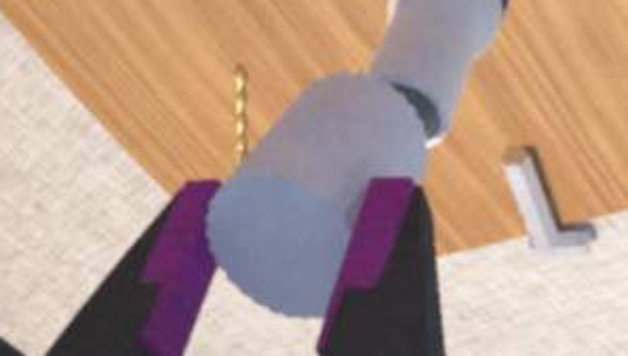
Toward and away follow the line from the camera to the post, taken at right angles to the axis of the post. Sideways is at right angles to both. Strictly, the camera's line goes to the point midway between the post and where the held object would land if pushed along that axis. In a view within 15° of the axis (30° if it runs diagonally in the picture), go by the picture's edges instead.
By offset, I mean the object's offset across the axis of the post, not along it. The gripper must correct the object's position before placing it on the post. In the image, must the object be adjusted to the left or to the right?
To the right
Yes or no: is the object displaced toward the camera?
Yes
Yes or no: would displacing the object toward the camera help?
No
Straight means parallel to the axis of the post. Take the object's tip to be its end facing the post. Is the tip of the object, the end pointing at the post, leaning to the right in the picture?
Yes
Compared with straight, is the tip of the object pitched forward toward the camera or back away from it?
The tip is pitched back away from the camera.
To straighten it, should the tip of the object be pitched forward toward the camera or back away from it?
The tip should be pitched forward toward the camera.
